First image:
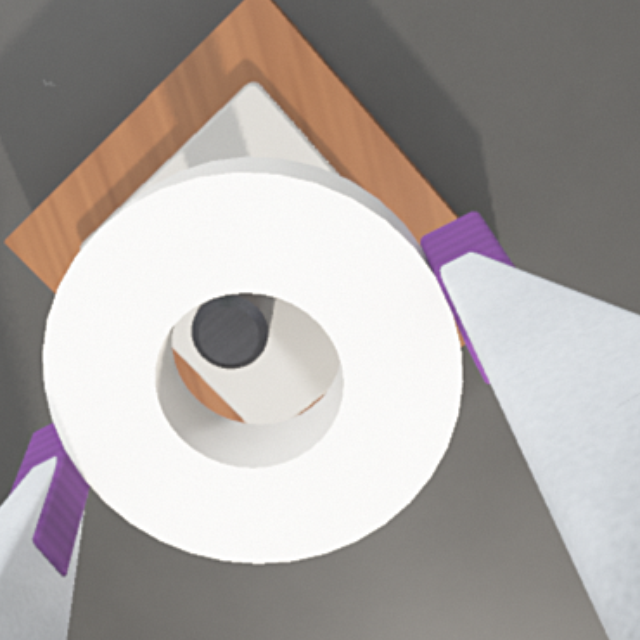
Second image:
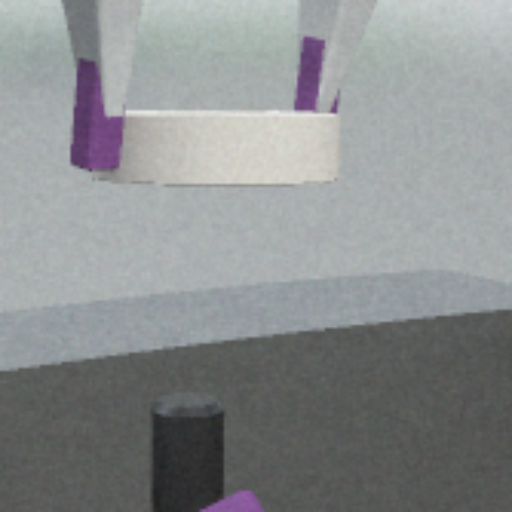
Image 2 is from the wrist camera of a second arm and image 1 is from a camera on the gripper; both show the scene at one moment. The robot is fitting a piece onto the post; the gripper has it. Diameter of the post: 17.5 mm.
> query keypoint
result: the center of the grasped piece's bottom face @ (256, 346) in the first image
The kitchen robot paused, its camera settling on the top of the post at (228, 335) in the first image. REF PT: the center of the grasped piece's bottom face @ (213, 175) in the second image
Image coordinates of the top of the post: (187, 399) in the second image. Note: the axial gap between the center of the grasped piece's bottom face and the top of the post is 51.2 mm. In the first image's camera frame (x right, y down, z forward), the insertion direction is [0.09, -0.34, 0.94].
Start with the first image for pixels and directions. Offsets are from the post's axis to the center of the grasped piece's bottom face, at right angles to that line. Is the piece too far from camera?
No
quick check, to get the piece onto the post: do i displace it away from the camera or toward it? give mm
away from the camera, 18.4 mm
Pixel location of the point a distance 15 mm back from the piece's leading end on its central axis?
(248, 382)
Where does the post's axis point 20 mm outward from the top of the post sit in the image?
(218, 368)
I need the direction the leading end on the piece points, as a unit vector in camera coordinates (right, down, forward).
[0.09, -0.34, 0.94]
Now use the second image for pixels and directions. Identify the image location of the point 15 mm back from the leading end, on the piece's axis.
(213, 113)
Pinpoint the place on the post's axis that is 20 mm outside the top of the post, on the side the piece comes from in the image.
(187, 316)
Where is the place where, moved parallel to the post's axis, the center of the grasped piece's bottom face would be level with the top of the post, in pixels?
(213, 381)
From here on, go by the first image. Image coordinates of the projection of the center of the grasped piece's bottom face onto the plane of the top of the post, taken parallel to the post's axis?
(274, 264)
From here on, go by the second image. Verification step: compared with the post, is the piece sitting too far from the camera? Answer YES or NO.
YES
